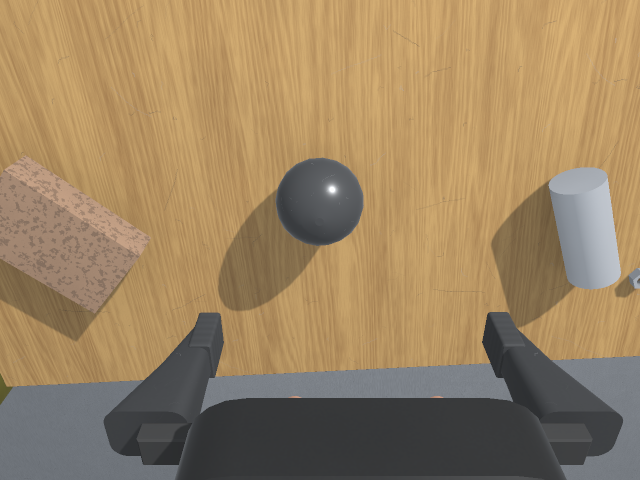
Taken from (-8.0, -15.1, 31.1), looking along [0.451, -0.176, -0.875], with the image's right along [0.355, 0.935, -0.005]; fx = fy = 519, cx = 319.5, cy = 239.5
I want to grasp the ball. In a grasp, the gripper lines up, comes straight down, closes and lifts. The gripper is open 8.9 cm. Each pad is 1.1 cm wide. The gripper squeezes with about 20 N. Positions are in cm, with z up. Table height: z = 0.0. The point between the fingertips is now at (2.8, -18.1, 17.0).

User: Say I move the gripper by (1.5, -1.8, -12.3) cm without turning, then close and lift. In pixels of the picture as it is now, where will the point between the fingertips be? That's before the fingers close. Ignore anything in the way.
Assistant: (319, 219)

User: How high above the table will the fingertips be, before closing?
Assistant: 4.8 cm

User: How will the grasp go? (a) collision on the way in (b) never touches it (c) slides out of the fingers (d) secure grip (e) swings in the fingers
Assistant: c
